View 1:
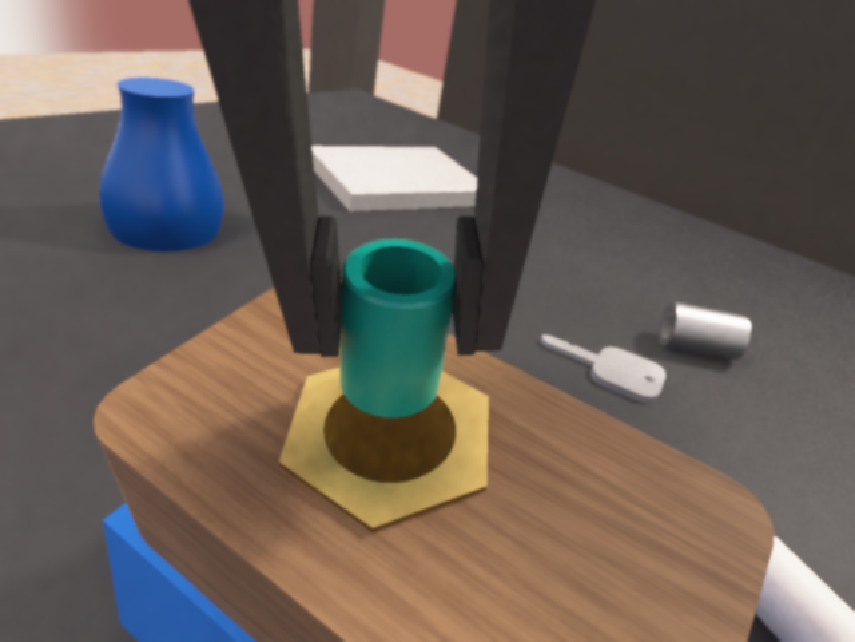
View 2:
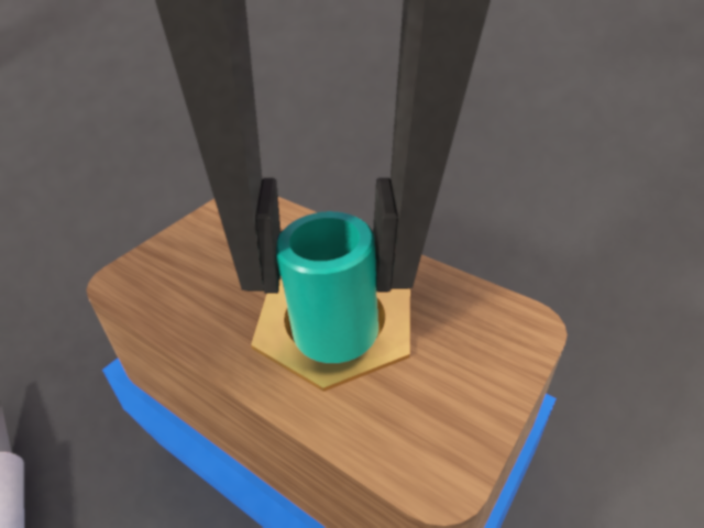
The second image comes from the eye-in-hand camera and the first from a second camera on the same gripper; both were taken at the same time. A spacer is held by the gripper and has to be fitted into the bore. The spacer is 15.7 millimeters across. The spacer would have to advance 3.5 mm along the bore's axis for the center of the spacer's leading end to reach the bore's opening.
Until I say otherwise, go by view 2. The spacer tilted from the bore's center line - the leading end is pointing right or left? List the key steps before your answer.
Leading end at (335, 329)
20 mm back along its center line: (325, 243)
If it were straight, that would be at (330, 243)
The difference has a component of 5.5 px left
At about 6.34 px/mm, that's 5.5 / 6.34 = 0.9 mm
Its tail end leans asin(0.9 / 20) = 3° that way, so its leading end points right
Final answer: right
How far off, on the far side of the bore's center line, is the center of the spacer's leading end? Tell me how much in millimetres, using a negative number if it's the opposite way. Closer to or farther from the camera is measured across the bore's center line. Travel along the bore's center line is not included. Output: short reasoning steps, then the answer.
View 2: leading end at (335, 329), bore at (334, 315)
View 1: leading end at (389, 378), bore at (390, 426)
Let g be the gap along the axis, d the offset away from view 2's camera, and s the offset to the right in view 2
s ≈ 0.0 mm
In view 2 it looks -2.4 mm out along the axis: 0.69 g + 0.72 d = -2.4
In view 1 it looks 7.4 mm out along the axis: 0.64 g - 0.77 d - 0.04 s = 7.4
Solving: g = 3.5 mm, d = -6.7 mm
Final answer: -6.7
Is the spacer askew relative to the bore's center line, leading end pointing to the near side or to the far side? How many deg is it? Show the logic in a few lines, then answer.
Leading end at (335, 329)
20 mm back along its center line: (325, 243)
If it were straight, that would be at (330, 243)
The difference has a component of 0.0 px to the far side
At about 3.92 px/mm, that's 0.0 / 3.92 = 0.0 mm
Its tail end leans asin(0.0 / 20) = 0° that way
Final answer: 0°
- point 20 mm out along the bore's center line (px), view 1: (394, 327)
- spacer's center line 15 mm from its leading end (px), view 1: (397, 304)
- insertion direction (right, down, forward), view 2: [0.02, 0.76, 0.65]
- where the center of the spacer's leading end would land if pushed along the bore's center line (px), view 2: (336, 341)
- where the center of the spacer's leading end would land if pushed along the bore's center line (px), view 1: (389, 394)
